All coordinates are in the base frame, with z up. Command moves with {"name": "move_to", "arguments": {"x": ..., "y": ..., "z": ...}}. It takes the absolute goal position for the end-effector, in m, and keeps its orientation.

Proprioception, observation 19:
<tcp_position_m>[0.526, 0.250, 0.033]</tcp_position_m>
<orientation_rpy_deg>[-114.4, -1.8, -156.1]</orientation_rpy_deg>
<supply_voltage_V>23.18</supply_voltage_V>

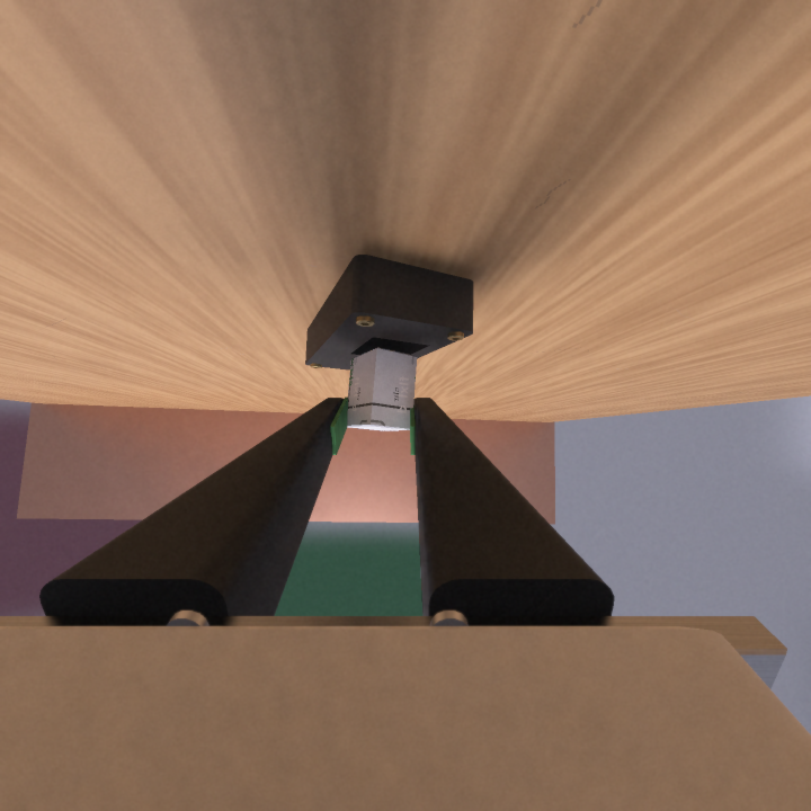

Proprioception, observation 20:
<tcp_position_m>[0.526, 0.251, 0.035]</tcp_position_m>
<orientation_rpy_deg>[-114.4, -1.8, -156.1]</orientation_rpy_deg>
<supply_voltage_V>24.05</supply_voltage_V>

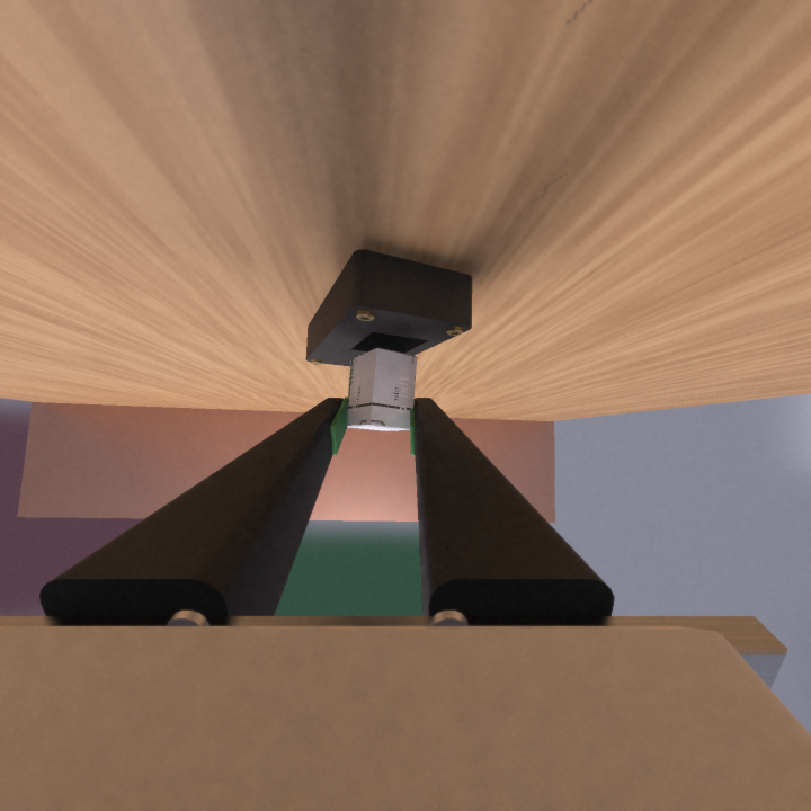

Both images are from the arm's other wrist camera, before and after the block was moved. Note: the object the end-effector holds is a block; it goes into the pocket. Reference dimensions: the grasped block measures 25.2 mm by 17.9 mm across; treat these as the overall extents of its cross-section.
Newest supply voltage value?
24.05 V

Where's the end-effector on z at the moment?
0.035 m
